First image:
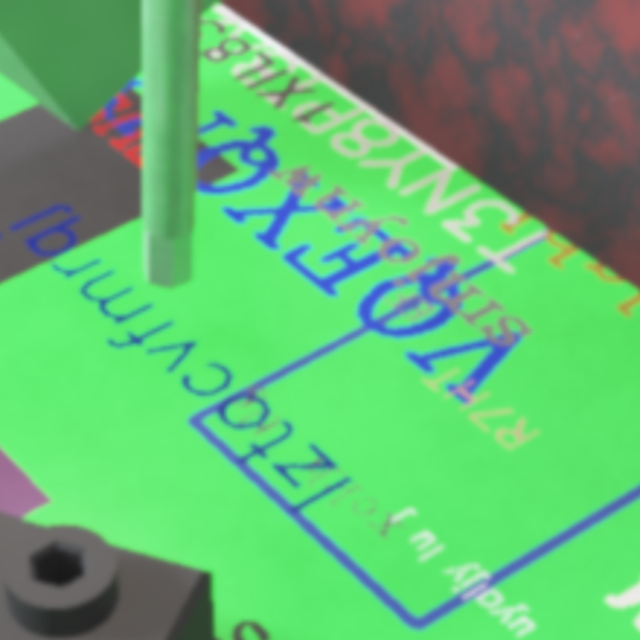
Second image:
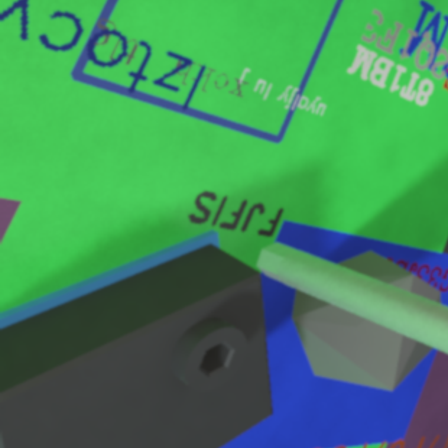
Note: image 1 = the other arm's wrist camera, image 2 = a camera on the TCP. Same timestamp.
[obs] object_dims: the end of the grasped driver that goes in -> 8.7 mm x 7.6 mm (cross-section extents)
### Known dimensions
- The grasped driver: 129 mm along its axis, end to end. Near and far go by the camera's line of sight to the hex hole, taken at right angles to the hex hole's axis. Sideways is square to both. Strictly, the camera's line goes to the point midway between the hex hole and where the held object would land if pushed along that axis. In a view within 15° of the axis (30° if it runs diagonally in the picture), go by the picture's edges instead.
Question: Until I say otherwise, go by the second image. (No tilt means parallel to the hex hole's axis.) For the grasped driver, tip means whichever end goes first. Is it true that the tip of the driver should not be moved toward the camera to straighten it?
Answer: No
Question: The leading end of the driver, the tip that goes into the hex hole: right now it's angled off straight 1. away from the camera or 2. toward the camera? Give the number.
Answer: 1
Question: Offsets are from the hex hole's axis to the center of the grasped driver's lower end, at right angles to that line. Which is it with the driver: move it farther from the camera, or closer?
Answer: Move it farther from the camera, 32.4 mm.
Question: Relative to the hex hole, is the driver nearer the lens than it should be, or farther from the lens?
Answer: Nearer
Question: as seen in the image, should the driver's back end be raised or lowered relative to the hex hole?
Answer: it should be lowered.
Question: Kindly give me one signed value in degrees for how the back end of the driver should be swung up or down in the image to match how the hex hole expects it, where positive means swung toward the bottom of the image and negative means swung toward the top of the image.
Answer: +4°
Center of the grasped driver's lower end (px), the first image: (168, 278)
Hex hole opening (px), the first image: (59, 564)
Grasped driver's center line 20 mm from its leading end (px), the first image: (170, 167)
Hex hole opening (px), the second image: (217, 359)
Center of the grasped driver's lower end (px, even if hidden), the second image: (270, 258)
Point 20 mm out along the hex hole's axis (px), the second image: (256, 387)
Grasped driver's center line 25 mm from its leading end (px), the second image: (330, 282)
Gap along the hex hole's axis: 27.6 mm
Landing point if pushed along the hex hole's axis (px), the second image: (212, 225)
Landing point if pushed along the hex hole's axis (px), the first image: (173, 403)
